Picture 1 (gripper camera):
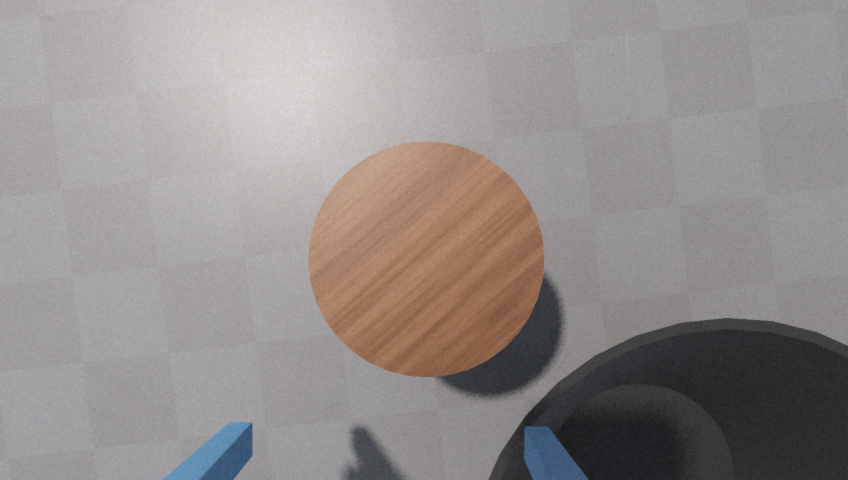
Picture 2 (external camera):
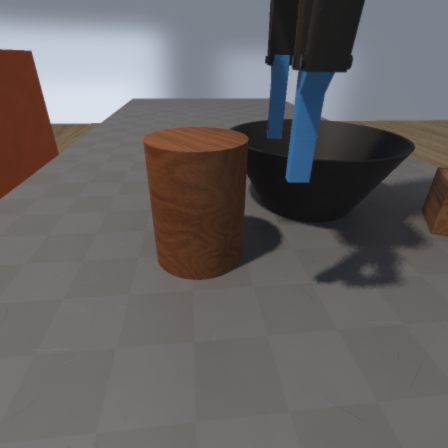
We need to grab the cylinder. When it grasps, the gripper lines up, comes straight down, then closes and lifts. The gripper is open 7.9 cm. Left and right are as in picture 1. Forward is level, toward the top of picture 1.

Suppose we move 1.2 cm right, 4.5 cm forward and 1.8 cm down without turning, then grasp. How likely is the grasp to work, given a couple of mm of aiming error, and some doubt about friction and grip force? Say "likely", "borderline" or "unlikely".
likely

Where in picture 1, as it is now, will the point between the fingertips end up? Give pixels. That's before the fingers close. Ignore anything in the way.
(428, 280)
